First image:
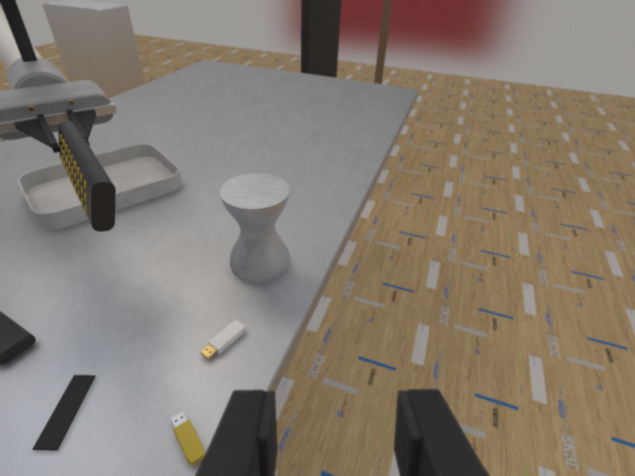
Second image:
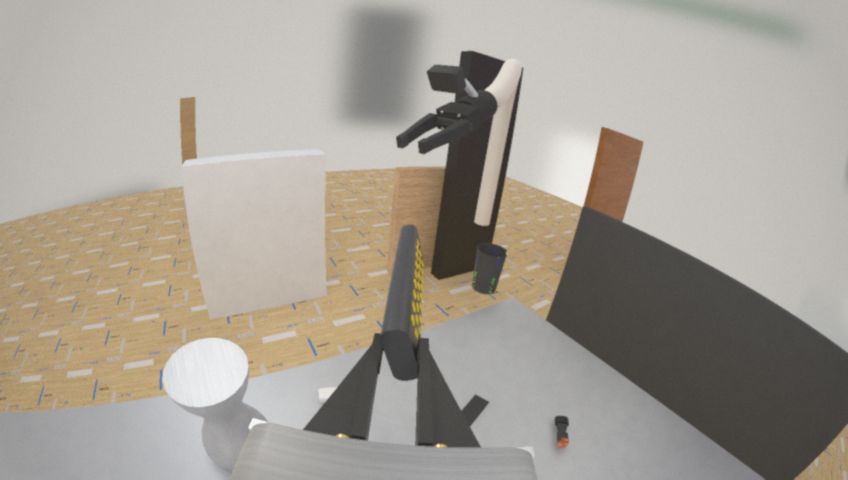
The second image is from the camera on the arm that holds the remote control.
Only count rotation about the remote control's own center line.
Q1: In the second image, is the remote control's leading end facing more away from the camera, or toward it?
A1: Away
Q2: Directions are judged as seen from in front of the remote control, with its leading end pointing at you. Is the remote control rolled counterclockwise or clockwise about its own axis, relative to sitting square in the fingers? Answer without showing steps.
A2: Clockwise
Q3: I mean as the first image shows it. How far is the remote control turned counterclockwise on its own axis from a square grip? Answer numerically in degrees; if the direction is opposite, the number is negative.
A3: -16.5
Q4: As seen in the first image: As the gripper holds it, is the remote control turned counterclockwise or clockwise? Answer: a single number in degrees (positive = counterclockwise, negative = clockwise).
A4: -16.5
